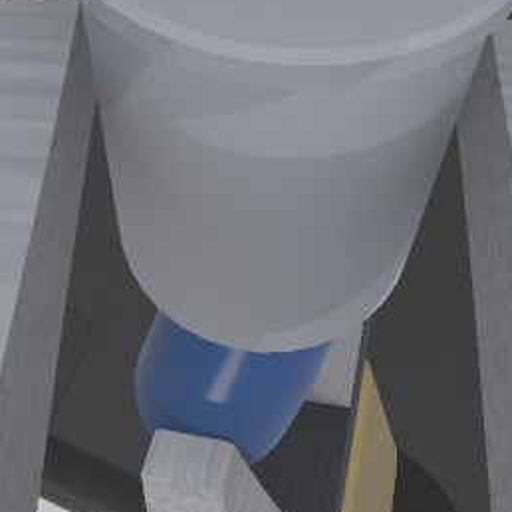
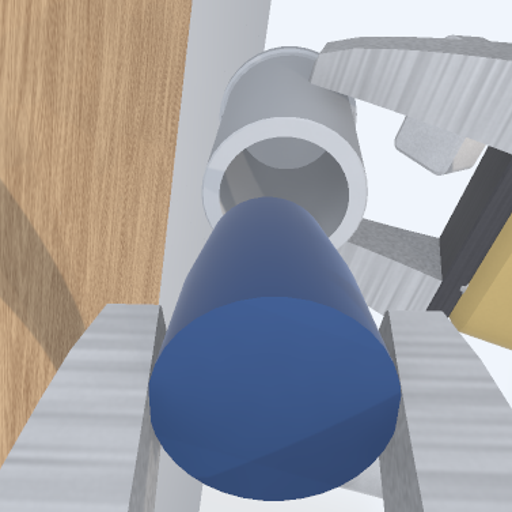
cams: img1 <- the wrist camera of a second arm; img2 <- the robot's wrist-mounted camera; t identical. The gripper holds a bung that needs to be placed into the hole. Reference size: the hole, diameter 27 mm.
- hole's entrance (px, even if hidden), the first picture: [264, 207]
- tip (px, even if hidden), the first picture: [275, 264]
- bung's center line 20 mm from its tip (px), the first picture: [245, 324]
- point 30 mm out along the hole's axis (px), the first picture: [255, 314]
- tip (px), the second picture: [266, 253]
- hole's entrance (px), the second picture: [283, 199]
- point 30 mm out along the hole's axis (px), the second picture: [279, 283]
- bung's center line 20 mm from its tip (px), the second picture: [268, 305]
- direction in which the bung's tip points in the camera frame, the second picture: [0.04, -0.44, 0.90]
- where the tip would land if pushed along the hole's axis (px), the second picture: [270, 206]
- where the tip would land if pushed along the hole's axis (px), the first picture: [284, 193]
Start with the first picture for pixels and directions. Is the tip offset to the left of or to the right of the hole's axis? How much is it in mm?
right, 2.2 mm
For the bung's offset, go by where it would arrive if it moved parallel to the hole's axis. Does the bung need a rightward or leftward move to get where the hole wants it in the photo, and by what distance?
Leftward, 2.2 mm
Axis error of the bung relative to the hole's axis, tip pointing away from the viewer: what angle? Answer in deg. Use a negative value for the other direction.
2
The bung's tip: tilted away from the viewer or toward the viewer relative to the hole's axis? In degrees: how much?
away, 2°
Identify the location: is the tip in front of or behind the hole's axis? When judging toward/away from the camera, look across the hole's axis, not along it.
behind
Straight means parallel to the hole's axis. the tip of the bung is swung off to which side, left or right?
right
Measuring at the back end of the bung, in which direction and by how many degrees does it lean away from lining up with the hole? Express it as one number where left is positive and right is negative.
+10°
